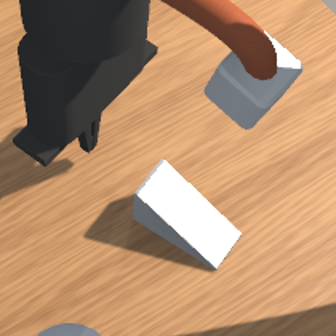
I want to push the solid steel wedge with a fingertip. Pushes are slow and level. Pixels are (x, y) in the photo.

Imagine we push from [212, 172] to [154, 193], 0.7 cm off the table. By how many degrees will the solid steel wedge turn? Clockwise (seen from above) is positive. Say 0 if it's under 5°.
-28

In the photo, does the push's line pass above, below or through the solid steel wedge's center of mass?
Above it

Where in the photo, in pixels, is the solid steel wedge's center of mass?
[176, 211]

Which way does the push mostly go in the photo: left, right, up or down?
left
